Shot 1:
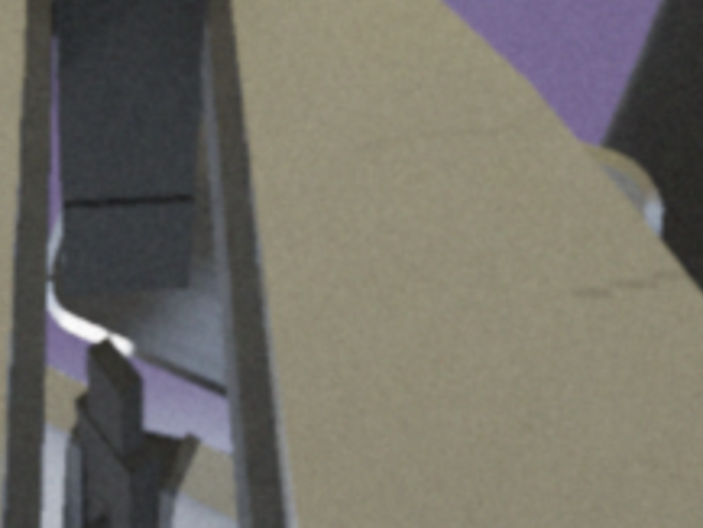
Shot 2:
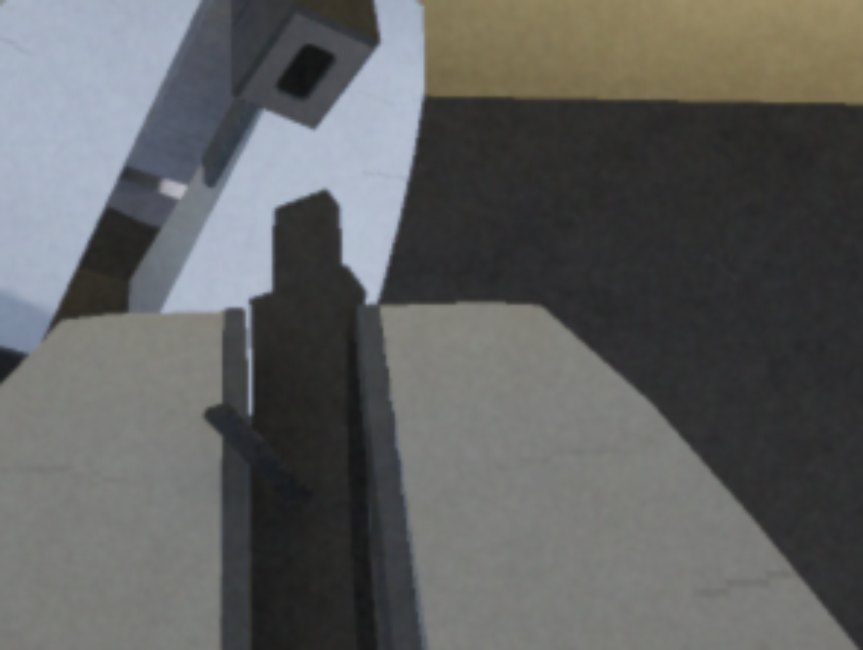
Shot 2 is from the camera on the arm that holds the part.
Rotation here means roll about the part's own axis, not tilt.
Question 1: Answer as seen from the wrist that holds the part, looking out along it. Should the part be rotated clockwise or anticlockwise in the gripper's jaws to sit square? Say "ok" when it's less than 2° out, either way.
Clockwise
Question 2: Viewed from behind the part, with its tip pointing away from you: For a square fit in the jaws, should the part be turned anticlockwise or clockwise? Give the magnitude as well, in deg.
Clockwise, 28°
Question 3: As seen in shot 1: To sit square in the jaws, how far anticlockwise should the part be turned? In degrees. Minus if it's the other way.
28
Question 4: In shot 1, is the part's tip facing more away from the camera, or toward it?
Toward
